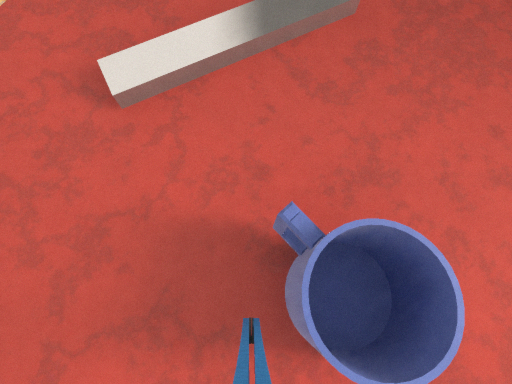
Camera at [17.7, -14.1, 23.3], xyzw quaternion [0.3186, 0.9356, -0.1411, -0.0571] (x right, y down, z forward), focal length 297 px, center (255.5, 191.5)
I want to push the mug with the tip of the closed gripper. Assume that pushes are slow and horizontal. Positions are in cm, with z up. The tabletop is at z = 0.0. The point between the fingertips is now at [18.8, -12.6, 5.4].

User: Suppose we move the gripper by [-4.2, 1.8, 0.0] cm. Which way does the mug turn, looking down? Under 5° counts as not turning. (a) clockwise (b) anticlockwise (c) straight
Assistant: c

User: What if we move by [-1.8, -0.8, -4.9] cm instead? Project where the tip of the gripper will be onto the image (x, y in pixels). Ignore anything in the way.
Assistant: [263, 288]
